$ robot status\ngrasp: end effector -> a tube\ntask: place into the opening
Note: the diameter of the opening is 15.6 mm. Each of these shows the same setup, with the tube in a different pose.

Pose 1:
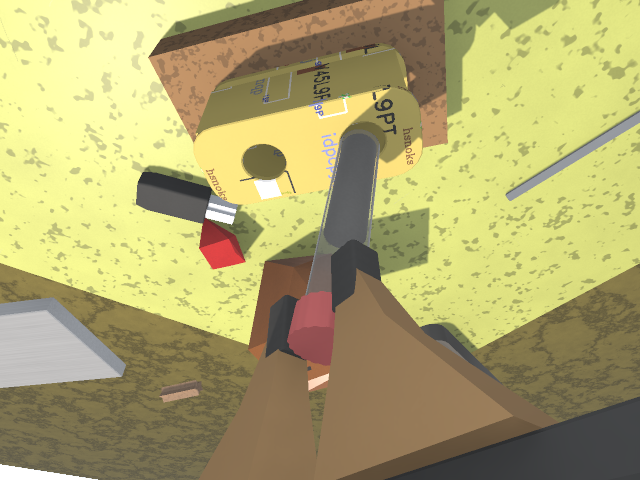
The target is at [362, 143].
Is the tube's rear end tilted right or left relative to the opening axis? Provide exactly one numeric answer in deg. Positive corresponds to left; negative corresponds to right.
9
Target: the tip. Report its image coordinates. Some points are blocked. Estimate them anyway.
[359, 145]
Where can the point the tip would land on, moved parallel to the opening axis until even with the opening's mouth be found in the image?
[358, 139]
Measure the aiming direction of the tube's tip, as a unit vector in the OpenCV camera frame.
[0.16, -0.73, 0.67]

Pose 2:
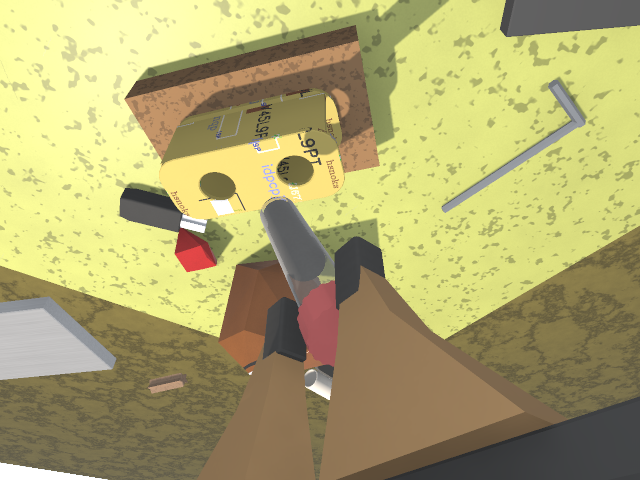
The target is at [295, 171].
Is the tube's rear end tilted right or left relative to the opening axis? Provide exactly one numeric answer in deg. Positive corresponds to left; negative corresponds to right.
-14
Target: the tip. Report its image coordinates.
[278, 212]
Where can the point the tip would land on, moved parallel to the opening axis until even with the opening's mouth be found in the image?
[282, 165]
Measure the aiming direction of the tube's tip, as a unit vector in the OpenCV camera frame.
[-0.28, -0.40, 0.87]

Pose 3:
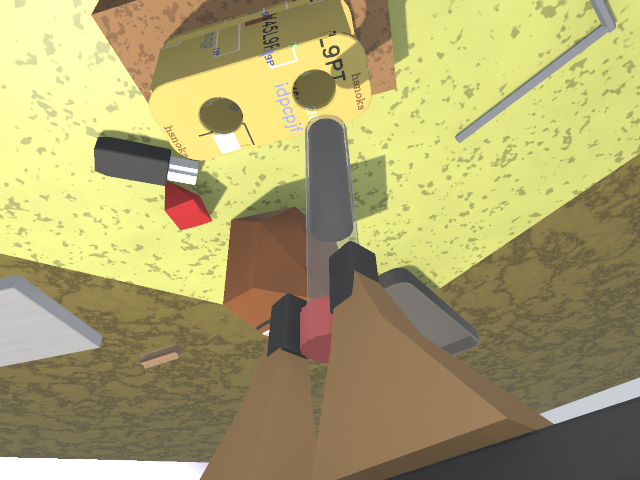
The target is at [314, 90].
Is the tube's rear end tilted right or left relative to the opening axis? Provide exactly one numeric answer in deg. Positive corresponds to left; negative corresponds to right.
5
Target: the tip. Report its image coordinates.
[325, 130]
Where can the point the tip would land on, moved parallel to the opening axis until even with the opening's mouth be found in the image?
[318, 93]
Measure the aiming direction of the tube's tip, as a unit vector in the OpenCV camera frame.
[-0.03, -0.80, 0.61]

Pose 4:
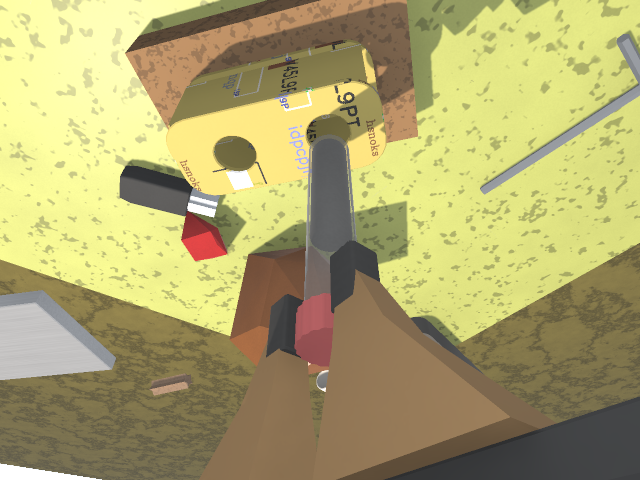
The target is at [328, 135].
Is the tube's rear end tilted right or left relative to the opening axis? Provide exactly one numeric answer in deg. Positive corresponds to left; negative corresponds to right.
0
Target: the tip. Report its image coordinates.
[328, 150]
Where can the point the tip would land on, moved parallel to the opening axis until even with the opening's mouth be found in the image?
[328, 135]
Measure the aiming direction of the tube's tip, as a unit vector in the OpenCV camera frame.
[0.00, -0.72, 0.70]

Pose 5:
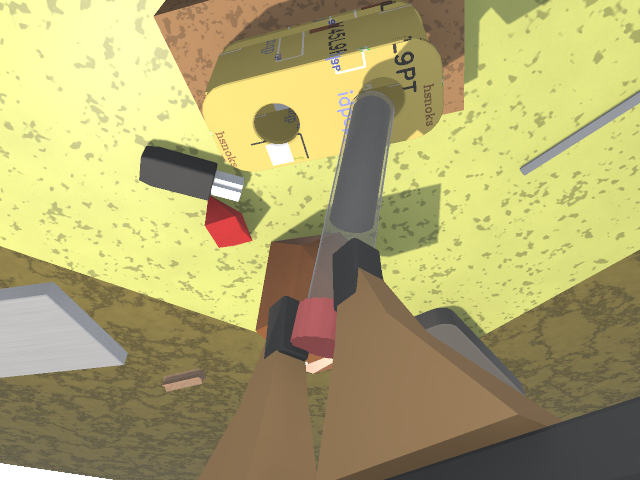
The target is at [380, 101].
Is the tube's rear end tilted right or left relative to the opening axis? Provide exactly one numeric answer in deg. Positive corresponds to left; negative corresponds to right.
15
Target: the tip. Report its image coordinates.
[372, 107]
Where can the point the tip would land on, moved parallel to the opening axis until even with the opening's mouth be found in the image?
[369, 92]
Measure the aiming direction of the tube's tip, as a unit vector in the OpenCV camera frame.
[0.19, -0.86, 0.48]

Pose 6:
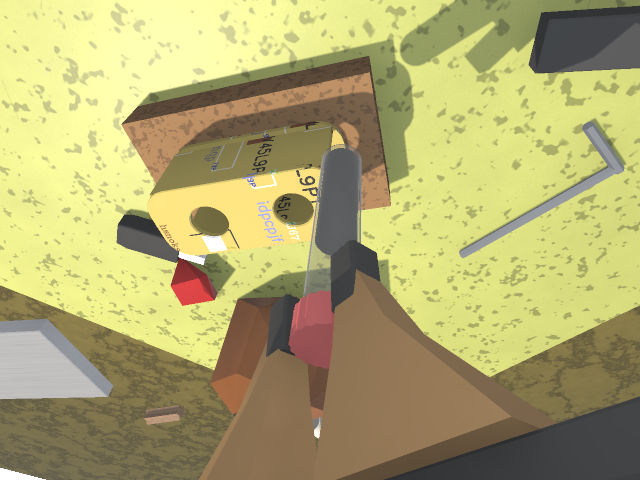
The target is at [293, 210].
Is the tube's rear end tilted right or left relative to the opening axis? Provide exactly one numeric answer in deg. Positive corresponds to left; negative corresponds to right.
0
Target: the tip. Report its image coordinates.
[341, 160]
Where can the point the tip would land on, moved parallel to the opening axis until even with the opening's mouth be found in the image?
[341, 159]
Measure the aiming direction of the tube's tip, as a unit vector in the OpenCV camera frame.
[0.08, -0.67, 0.74]

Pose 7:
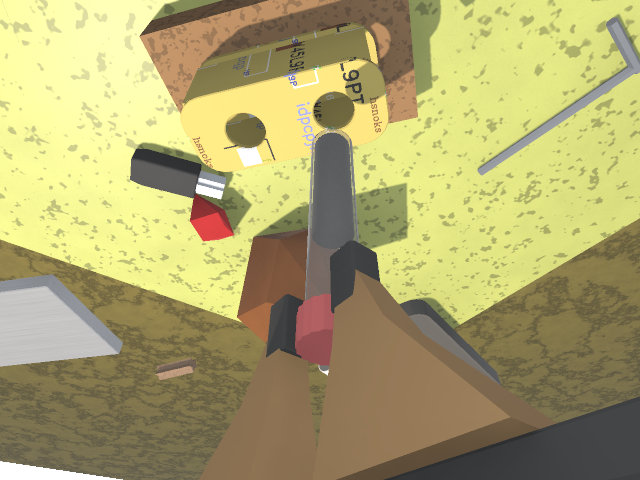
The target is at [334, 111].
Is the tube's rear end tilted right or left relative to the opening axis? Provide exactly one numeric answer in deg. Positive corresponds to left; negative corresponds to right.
1
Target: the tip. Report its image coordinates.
[331, 144]
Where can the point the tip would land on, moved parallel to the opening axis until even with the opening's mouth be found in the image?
[330, 108]
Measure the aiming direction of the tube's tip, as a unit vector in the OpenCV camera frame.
[0.01, -0.74, 0.67]
